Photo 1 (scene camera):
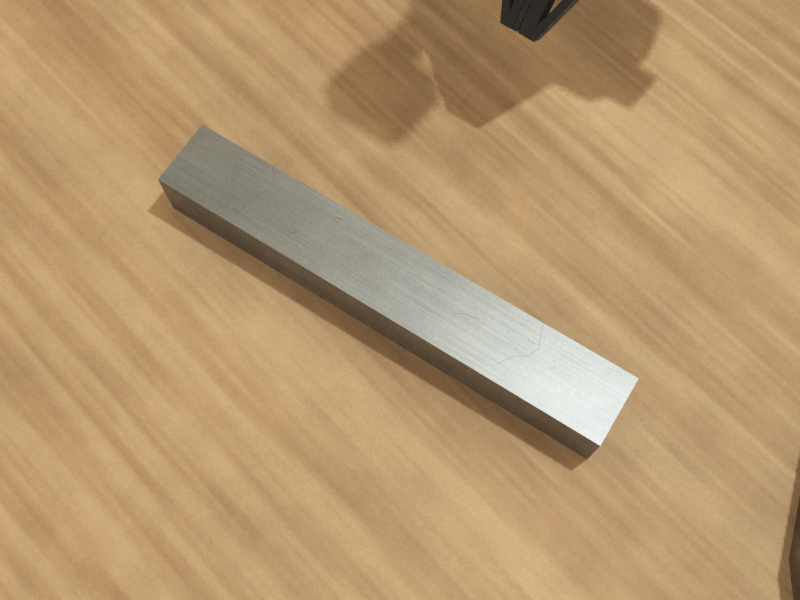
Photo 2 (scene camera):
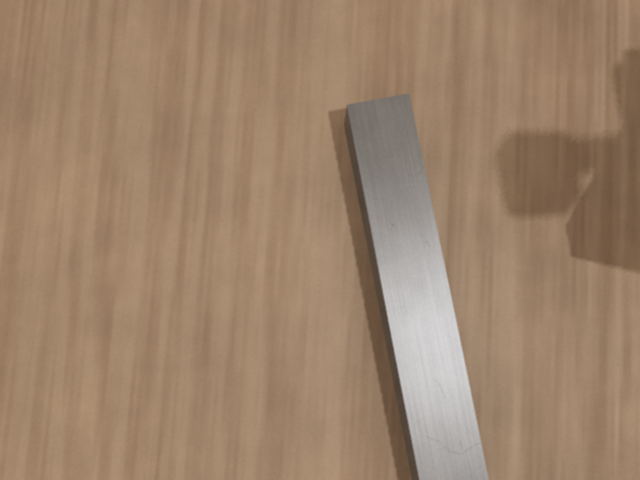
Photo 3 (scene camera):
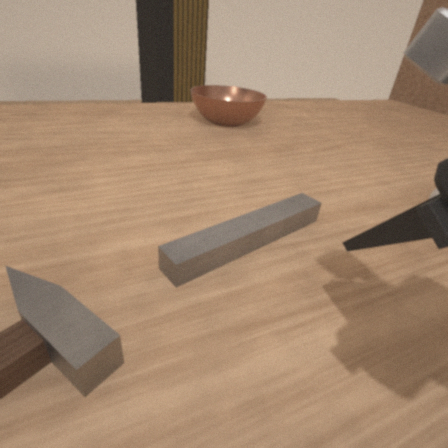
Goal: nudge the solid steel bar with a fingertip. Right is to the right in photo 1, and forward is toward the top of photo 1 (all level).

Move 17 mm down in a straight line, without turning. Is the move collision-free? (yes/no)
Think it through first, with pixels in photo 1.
Path of the gripper's tip: (520, 30) to (515, 57)
Height above the table: 57 mm to 40 mm
Nothing is in the way.
Answer: yes
